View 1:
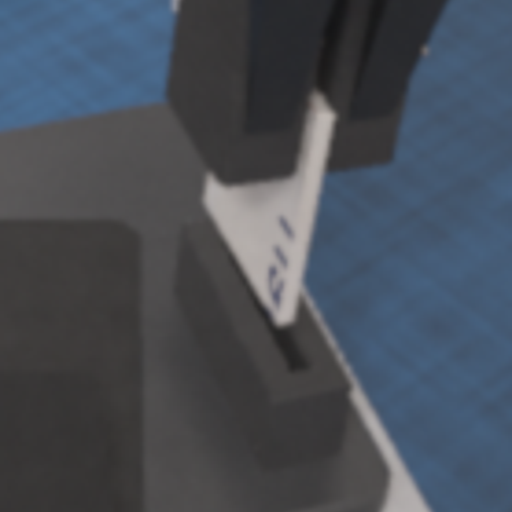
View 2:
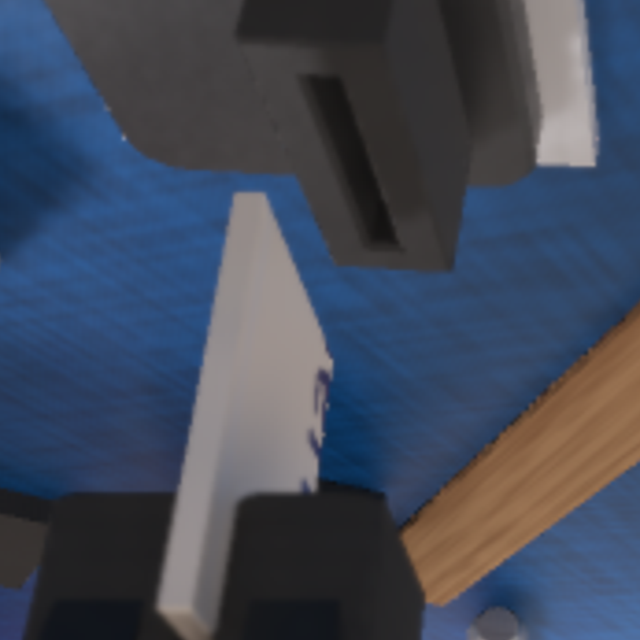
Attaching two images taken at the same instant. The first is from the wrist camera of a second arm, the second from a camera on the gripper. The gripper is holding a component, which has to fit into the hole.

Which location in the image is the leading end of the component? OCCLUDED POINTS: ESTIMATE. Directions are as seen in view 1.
(246, 260)
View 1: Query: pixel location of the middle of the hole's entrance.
(264, 299)
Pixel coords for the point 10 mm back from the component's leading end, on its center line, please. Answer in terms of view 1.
(257, 199)
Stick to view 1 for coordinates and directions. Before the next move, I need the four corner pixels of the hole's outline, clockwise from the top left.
(220, 237), (238, 233), (310, 365), (291, 370)
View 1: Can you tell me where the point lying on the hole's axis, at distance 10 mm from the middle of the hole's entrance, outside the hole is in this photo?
(272, 244)
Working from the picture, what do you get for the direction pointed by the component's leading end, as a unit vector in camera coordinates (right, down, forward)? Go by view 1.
[-0.09, 0.82, 0.57]
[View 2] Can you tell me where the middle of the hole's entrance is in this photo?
(355, 171)
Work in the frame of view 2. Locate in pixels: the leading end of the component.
(288, 280)
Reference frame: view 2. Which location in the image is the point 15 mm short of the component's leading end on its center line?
(261, 451)
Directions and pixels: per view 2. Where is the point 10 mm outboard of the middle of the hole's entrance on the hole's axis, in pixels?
(333, 279)
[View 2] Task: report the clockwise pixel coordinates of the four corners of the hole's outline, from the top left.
(304, 78), (338, 80), (398, 249), (369, 247)
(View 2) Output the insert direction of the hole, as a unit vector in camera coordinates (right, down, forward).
[0.07, -0.90, 0.44]
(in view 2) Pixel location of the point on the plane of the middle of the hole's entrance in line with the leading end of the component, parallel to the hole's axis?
(310, 178)
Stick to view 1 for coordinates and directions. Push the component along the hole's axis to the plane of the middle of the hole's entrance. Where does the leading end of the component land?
(239, 313)
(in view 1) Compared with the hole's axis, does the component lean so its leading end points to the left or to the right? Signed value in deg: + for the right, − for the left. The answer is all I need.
-2
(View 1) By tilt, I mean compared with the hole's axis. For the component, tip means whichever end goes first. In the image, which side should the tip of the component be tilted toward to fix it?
Right
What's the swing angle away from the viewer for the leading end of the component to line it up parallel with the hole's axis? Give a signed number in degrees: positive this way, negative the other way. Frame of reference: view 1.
5
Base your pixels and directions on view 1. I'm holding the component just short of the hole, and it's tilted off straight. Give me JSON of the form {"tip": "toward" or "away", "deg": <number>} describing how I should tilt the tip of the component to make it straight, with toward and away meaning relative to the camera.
{"tip": "away", "deg": 5}
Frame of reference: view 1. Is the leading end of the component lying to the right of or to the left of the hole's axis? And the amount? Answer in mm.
left, 2.9 mm
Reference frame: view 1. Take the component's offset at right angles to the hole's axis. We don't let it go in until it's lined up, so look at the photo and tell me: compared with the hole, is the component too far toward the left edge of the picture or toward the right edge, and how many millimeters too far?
Toward the left edge, 2.9 mm
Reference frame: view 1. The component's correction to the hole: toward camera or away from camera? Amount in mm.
Away from camera, 3.1 mm.
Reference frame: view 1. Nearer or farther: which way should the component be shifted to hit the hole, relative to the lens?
Farther
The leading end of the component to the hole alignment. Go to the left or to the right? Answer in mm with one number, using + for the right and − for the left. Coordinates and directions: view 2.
3.3
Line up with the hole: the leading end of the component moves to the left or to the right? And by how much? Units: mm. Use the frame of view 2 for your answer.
right, 3.3 mm
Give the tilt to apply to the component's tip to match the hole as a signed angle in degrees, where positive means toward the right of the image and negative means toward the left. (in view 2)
+3°
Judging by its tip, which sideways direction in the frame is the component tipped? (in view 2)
Left
